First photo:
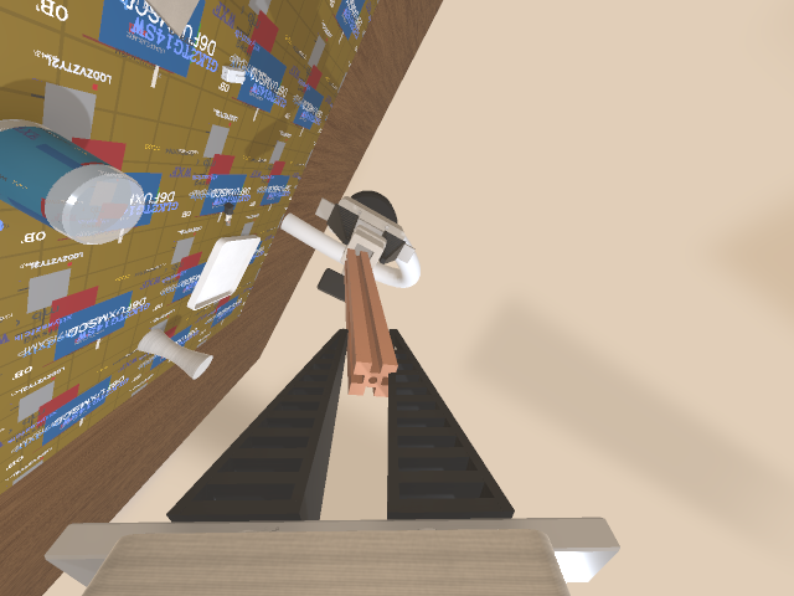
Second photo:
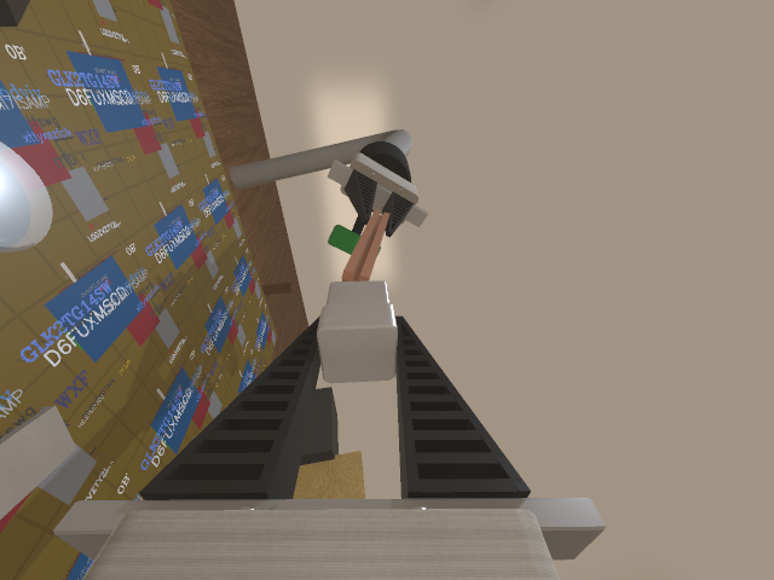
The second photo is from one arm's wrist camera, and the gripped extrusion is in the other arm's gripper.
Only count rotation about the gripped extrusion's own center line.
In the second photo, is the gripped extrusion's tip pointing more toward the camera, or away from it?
Toward
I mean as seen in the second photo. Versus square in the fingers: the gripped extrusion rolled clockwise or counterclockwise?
Counterclockwise
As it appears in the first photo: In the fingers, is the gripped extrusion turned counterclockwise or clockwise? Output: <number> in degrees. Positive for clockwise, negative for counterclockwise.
13
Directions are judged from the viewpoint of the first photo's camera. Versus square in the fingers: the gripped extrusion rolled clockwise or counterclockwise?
Clockwise
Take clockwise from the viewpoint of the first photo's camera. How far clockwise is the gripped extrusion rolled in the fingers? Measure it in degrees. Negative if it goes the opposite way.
13
